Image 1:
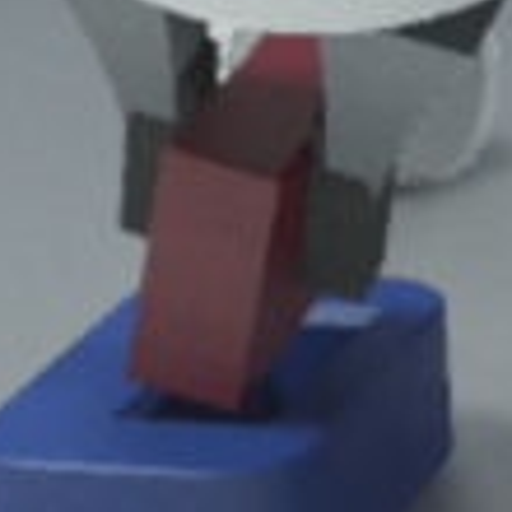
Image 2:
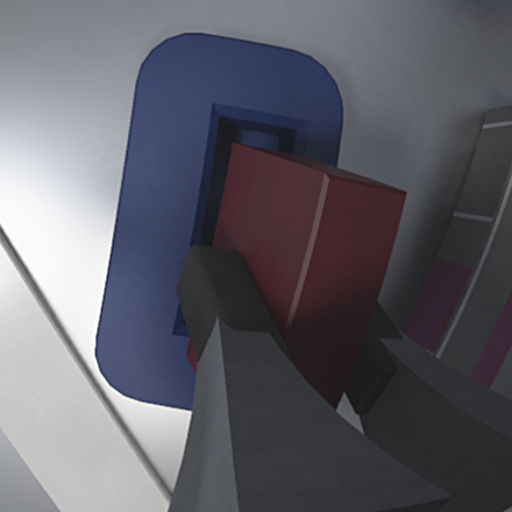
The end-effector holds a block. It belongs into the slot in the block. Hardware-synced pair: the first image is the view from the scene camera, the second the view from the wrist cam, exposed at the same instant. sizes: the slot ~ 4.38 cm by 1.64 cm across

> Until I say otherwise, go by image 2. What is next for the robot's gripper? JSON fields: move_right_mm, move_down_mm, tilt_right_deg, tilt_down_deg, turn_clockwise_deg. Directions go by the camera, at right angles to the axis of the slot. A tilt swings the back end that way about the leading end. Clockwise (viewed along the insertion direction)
{"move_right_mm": 0.7, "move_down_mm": -4.7, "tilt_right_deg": -14, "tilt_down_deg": -10, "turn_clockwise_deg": 0}
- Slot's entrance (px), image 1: [251, 360]
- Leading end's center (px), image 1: [236, 324]
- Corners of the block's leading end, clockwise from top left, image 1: [239, 241], [336, 271], [233, 412], [129, 379]
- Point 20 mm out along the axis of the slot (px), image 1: [242, 207]
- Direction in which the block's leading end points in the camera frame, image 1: [-0.18, 0.88, 0.43]
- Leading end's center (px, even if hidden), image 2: [243, 258]
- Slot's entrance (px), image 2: [243, 229]
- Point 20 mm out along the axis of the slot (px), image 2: [261, 242]
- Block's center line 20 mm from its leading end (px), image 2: [290, 299]
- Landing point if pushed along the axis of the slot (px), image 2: [239, 253]
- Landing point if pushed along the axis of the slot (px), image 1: [239, 372]
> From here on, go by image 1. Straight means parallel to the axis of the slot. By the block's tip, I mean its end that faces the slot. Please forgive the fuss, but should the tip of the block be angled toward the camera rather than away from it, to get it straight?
Yes
